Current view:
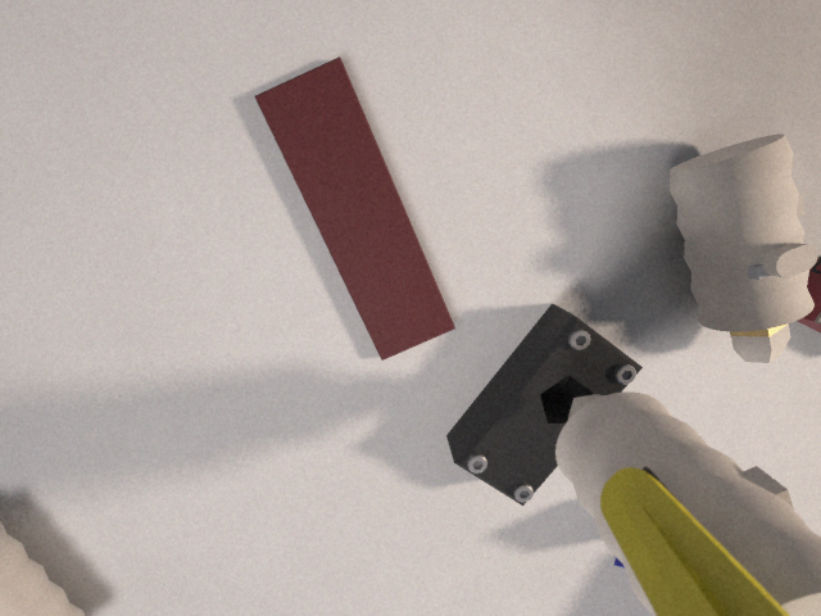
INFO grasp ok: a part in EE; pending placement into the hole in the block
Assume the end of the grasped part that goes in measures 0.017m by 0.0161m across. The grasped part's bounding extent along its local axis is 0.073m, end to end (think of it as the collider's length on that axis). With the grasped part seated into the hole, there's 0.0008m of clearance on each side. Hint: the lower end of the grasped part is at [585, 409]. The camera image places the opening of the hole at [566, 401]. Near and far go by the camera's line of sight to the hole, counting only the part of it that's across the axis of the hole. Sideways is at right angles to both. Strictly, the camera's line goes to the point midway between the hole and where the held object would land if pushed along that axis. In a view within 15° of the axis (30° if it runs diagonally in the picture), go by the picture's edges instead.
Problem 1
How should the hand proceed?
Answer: Swing the part's tail end 2.8° right, pivoting on its tip. Roll it 26.5° counterclockwise, as seen from its tail end. Shift the part 2.7 mm left and 1.5 mm farther from the camera. Then push it straight in.
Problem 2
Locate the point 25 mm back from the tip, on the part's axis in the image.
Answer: [628, 458]
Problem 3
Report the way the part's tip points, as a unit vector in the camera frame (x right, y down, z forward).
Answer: [-0.04, -0.28, 0.96]
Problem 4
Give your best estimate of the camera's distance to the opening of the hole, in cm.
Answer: 15.6 cm
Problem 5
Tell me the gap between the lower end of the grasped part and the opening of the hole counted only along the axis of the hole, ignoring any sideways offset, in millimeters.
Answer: 11.2 mm
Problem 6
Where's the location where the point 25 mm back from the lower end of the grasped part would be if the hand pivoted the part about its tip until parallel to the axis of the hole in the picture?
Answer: [631, 454]
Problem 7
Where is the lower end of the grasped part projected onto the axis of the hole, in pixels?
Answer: [581, 417]
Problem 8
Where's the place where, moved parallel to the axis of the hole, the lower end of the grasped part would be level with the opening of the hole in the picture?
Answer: [569, 393]
